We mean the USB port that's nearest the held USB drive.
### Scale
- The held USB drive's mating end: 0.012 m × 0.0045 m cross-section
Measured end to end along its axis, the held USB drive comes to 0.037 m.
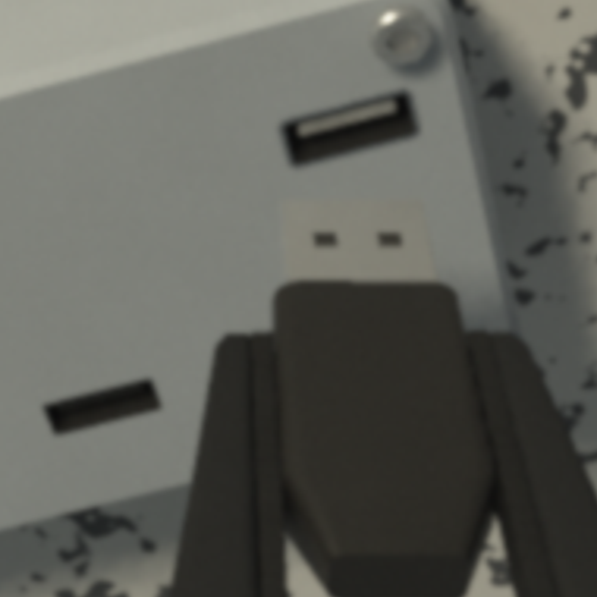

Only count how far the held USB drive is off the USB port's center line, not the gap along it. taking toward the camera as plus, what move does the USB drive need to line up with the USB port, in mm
-3.3 mm

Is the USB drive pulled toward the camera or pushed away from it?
pulled

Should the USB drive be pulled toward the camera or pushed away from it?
pushed

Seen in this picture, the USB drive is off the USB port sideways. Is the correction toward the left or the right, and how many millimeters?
Toward the right, 2.2 mm

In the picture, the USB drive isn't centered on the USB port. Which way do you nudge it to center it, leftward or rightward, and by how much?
Rightward, 2.2 mm

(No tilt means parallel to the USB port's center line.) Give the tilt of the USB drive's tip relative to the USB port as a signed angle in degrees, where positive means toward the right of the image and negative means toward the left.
+5°

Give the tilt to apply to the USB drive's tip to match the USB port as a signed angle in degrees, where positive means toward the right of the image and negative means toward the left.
-5°

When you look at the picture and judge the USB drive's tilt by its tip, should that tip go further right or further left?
The tip should go further left.

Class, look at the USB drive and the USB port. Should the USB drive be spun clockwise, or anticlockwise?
anticlockwise

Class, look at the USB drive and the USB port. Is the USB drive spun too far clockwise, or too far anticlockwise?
clockwise

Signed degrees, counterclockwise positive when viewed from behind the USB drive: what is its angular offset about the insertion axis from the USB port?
-14
